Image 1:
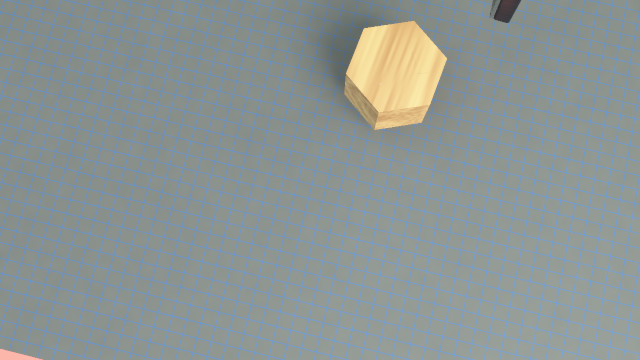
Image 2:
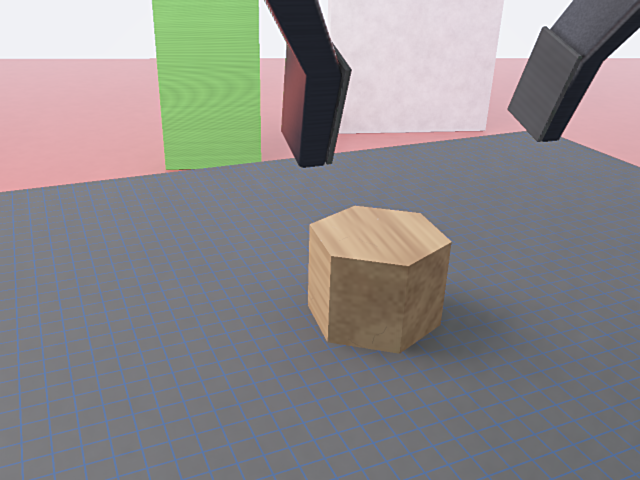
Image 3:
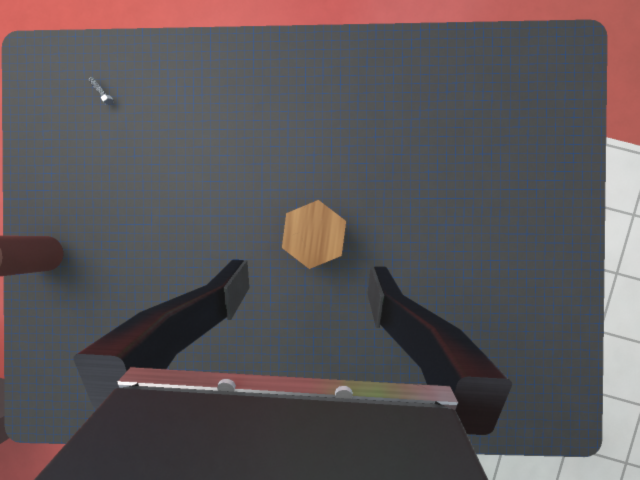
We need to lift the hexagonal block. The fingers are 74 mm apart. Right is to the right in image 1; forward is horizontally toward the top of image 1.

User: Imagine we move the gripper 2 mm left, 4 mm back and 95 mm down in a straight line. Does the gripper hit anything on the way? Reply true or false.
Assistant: true
